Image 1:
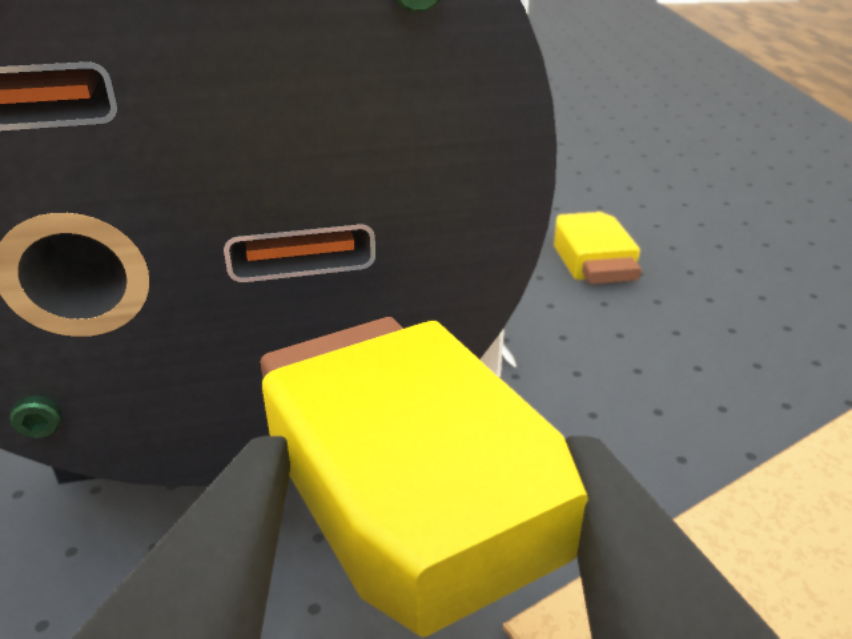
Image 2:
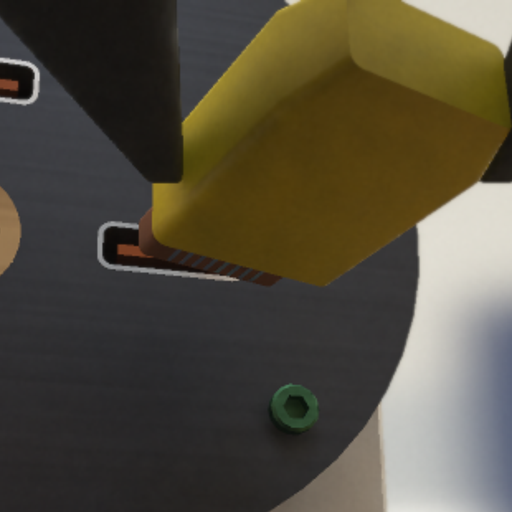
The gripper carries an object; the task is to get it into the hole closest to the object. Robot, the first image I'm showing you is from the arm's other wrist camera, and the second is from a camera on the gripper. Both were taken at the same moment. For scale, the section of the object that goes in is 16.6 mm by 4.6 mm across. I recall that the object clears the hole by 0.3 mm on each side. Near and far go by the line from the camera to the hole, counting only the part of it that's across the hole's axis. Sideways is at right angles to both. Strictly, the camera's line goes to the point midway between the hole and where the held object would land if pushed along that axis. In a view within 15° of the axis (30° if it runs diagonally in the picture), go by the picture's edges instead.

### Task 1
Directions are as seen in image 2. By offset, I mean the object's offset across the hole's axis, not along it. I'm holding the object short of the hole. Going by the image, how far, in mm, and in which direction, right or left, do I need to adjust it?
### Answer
3.7 mm, left

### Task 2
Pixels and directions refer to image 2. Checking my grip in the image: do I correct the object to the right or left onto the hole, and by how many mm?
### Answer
Left, 3.7 mm

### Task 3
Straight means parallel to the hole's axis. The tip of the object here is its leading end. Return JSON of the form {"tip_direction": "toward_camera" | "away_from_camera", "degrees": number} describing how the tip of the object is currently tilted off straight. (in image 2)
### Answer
{"tip_direction": "toward_camera", "degrees": 8.2}

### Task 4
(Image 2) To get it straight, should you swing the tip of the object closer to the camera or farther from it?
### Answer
farther

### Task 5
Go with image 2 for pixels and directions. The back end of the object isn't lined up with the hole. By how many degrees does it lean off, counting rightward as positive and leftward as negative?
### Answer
+15.0°

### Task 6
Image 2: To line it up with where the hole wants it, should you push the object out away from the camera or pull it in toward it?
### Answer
Push out

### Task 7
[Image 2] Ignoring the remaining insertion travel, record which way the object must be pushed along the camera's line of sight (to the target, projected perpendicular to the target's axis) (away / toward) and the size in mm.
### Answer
Away, 5.2 mm
